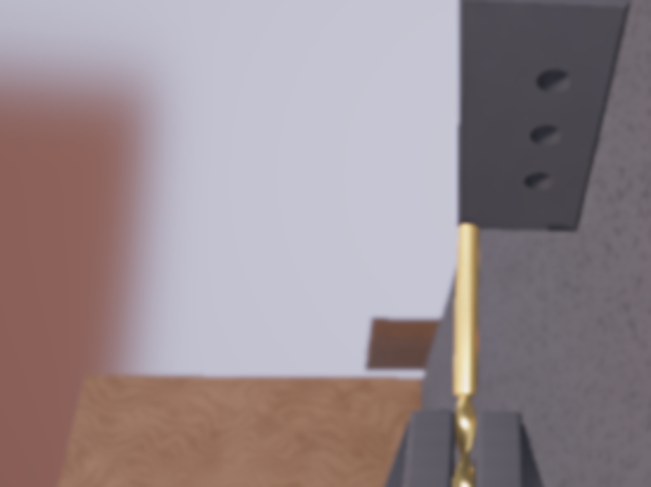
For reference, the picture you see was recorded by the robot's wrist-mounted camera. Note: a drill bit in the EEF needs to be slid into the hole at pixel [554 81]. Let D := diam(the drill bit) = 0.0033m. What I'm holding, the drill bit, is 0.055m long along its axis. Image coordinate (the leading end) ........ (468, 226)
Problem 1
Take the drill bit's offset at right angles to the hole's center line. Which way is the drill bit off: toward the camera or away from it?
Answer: Away from the camera, 24 mm.
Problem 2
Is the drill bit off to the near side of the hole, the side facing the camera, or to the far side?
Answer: far
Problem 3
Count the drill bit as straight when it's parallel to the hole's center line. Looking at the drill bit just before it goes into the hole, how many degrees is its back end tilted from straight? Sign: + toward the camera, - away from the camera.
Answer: -16.1°
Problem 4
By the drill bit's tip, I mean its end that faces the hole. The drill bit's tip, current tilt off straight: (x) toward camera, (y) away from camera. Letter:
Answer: x
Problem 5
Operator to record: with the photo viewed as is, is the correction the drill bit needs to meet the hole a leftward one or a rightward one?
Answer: Rightward
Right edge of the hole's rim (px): (571, 81)
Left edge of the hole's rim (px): (536, 81)
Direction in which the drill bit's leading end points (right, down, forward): [-0.01, -0.95, 0.32]
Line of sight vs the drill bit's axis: 75.0°
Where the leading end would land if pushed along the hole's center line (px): (470, 183)
